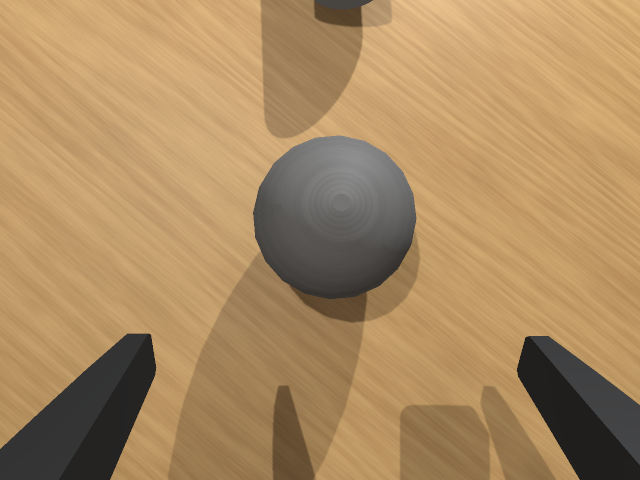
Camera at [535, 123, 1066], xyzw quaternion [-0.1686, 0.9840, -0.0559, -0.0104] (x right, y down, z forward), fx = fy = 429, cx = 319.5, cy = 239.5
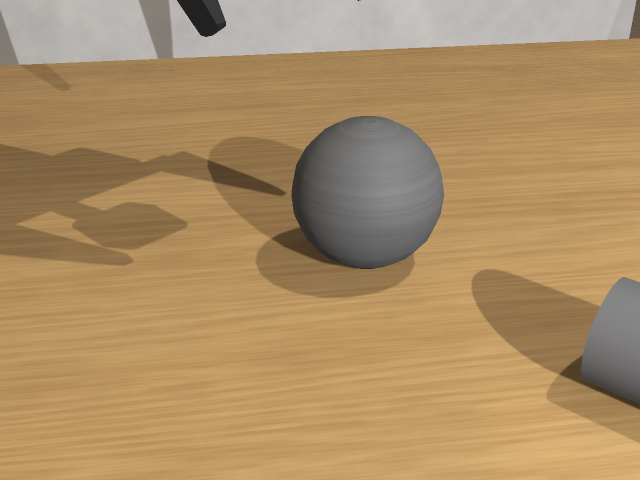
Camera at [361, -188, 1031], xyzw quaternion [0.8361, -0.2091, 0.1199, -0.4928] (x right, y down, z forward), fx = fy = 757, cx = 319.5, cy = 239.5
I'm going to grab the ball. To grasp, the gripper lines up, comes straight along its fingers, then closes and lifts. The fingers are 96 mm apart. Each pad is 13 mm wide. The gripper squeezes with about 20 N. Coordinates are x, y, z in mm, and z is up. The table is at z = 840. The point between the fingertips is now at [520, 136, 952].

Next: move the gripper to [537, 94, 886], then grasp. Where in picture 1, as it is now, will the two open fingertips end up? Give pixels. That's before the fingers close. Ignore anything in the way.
[207, 217] and [432, 221]

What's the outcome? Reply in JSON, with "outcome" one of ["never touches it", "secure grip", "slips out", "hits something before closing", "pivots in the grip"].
{"outcome": "secure grip"}

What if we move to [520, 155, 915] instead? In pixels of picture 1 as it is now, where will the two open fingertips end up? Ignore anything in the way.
[171, 388] and [451, 388]

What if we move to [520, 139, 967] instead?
[125, 375] and [549, 376]

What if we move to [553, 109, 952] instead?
[76, 210] and [436, 216]

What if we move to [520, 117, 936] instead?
[195, 282] and [511, 286]

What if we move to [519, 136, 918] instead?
[192, 337] and [474, 339]

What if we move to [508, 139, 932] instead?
[211, 363] and [523, 364]

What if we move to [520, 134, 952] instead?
[158, 345] and [525, 347]
